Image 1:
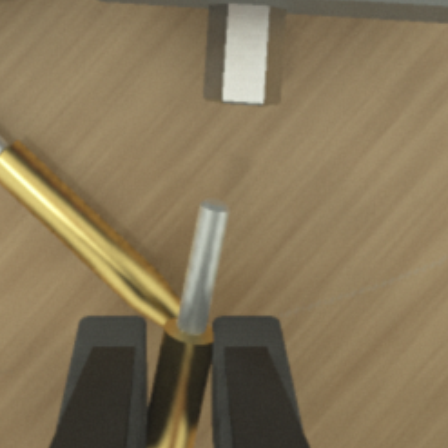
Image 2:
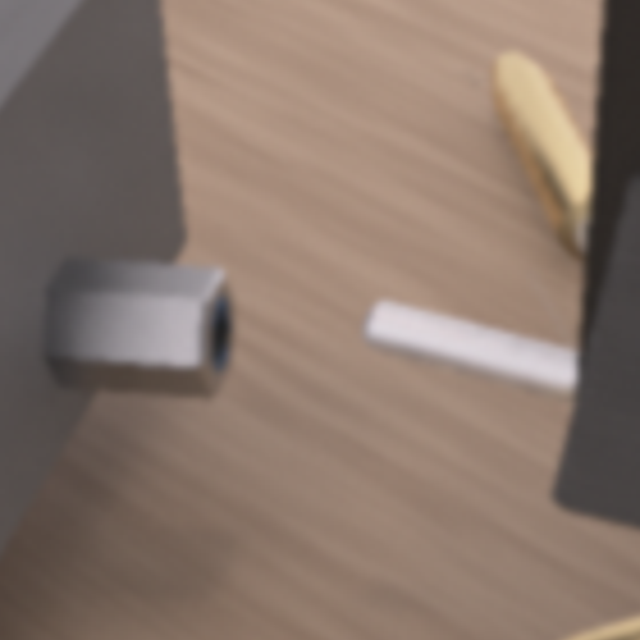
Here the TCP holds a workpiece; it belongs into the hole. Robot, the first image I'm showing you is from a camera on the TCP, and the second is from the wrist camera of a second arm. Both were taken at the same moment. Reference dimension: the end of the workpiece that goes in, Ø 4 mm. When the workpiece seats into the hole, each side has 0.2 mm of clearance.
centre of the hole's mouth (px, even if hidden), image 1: (241, 102)
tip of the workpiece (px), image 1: (215, 202)
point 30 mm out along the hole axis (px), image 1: (227, 326)
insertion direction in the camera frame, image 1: [0.06, -1.00, 0.02]
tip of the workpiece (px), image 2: (369, 323)
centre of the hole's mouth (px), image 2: (220, 334)
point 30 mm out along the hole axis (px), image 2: (590, 360)
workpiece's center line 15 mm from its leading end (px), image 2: (551, 372)
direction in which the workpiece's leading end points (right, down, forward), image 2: [-0.96, -0.26, 0.14]
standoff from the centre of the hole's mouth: 13.0 mm
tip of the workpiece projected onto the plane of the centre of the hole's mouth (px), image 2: (207, 312)
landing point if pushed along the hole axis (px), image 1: (222, 102)
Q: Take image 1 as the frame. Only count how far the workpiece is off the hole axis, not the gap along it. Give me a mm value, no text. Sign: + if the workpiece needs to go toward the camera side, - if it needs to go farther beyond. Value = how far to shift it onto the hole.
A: -3.5
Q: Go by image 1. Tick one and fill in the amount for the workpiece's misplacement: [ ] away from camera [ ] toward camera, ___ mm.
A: Toward camera, 3.5 mm
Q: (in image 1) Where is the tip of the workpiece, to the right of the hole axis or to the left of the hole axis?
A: left
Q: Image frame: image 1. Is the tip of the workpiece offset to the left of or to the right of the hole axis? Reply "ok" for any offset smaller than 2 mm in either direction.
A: left
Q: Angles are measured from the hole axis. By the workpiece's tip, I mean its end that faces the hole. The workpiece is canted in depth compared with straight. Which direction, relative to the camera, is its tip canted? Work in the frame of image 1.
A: Toward the camera
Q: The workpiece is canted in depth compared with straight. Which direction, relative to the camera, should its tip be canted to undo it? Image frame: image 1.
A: Away from the camera
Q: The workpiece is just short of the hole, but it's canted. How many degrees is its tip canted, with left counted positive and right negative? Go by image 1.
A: -7.5°
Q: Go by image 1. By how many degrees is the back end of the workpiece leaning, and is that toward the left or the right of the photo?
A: 7.5°, toward the left.
